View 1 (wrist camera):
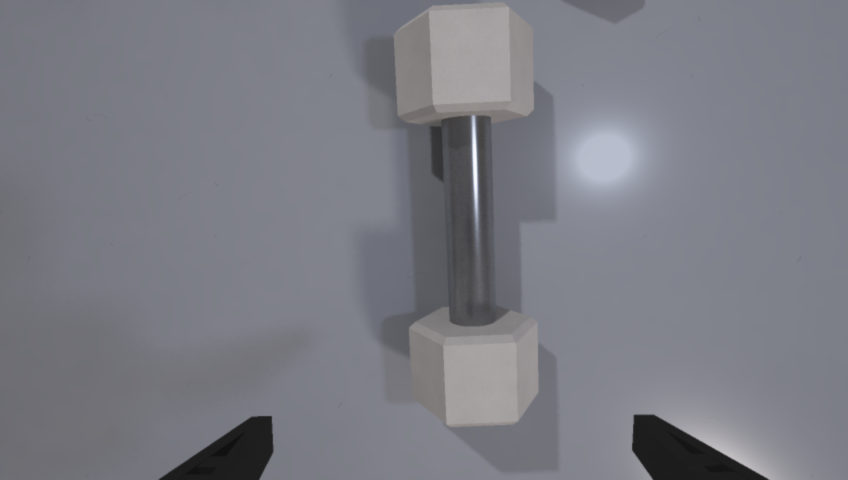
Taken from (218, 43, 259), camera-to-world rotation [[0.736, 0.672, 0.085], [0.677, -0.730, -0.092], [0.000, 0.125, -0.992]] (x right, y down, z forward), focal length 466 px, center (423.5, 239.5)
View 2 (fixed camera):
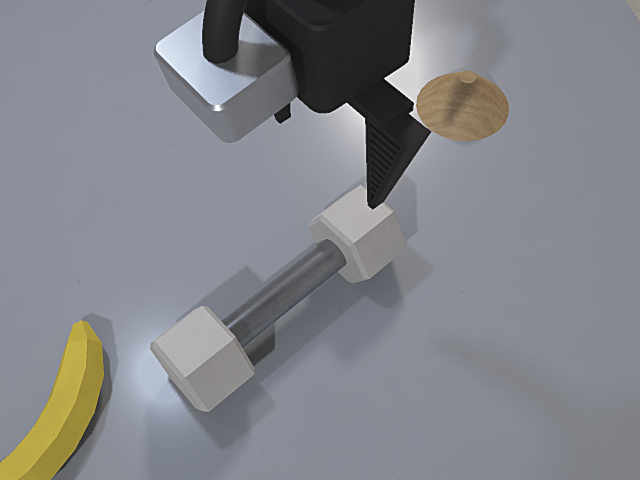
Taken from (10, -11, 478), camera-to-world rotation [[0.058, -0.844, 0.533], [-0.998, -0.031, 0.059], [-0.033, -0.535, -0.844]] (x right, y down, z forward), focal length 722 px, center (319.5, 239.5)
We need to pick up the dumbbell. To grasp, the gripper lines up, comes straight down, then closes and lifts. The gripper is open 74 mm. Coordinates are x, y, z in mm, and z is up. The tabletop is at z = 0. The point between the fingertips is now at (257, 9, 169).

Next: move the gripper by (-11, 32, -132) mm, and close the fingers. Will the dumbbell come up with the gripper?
No
